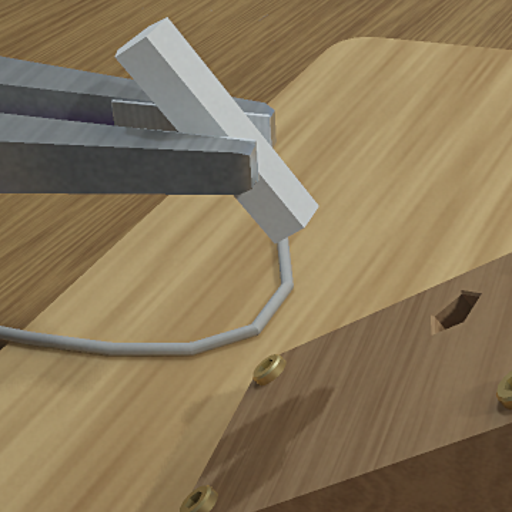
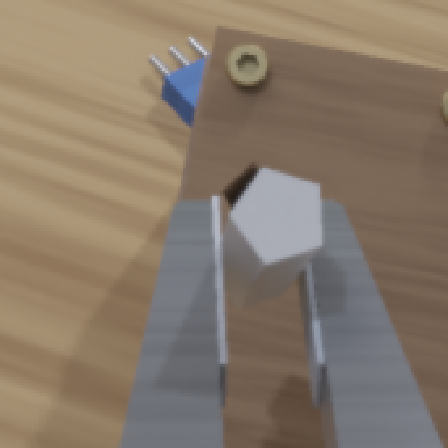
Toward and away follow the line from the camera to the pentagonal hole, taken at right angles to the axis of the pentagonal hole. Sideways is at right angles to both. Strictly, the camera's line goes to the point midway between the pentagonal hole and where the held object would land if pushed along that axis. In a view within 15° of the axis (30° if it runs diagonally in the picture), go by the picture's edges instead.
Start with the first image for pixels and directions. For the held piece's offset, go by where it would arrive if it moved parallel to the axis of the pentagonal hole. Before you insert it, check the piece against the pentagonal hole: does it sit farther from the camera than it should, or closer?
Farther
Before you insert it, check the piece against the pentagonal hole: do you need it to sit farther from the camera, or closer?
Closer
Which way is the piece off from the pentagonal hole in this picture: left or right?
left
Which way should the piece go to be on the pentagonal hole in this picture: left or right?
right
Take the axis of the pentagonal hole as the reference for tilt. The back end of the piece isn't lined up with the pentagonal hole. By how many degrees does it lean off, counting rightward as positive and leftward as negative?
+2°
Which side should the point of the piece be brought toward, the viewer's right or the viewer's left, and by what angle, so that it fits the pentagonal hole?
The viewer's right, 2°
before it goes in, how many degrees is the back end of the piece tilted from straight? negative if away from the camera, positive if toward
+2°
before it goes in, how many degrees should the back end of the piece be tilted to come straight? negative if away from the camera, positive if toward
-2°
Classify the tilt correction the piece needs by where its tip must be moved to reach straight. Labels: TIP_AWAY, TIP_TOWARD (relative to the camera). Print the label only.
TIP_TOWARD
